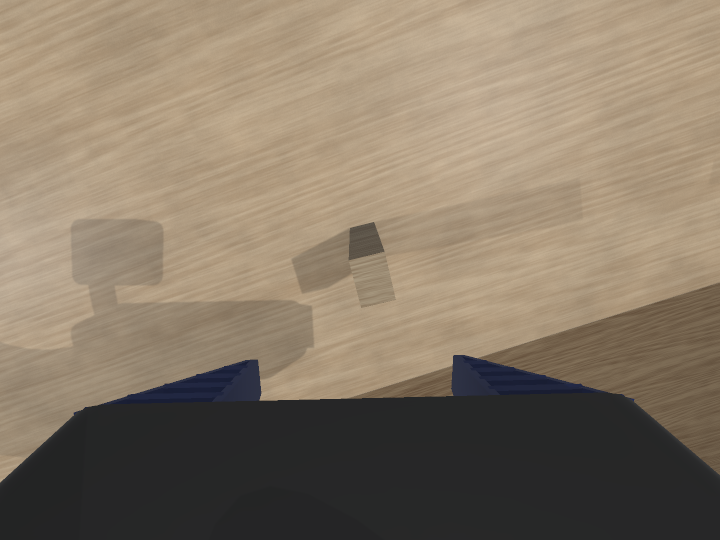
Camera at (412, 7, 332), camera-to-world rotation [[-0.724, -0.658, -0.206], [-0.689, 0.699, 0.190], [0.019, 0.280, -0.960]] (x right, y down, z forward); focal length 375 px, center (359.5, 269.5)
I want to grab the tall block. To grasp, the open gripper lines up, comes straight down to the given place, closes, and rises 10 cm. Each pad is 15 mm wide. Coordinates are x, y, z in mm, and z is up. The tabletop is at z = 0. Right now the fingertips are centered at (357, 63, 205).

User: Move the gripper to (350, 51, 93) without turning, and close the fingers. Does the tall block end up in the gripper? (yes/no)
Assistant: yes
